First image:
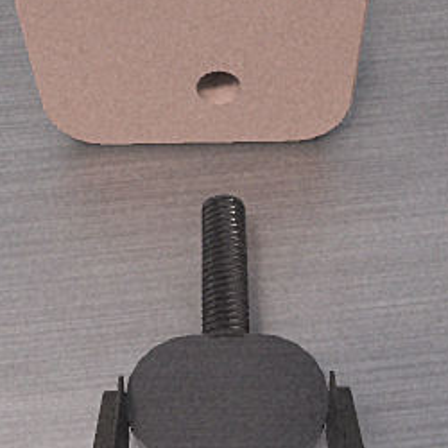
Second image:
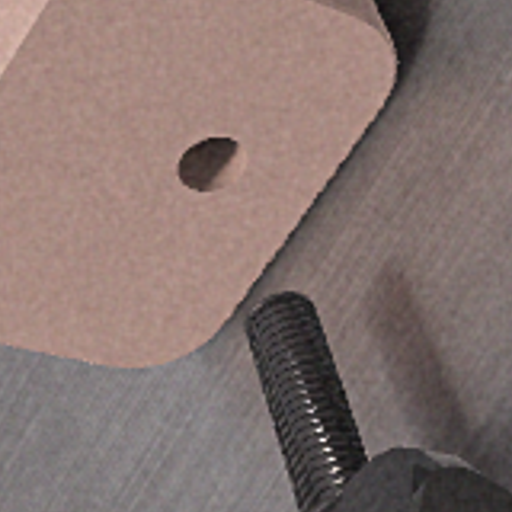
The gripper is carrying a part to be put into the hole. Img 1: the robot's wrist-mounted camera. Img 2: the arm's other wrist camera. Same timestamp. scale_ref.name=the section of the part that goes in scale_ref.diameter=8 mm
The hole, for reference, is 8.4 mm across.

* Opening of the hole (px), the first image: (218, 87)
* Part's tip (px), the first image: (223, 207)
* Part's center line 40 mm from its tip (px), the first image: (227, 415)
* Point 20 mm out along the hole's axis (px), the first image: (220, 174)
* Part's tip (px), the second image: (279, 316)
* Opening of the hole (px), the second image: (212, 164)
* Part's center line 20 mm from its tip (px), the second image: (326, 461)
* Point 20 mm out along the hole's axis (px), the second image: (249, 281)
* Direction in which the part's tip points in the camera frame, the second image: [-0.35, -0.53, 0.77]
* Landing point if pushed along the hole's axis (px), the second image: (231, 166)
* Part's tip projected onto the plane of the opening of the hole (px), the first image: (221, 96)
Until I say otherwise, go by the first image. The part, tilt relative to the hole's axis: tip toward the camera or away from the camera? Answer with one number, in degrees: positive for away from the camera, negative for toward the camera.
0.0
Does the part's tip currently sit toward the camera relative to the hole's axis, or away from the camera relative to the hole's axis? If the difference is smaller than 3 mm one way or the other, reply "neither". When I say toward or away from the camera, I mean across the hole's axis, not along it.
neither
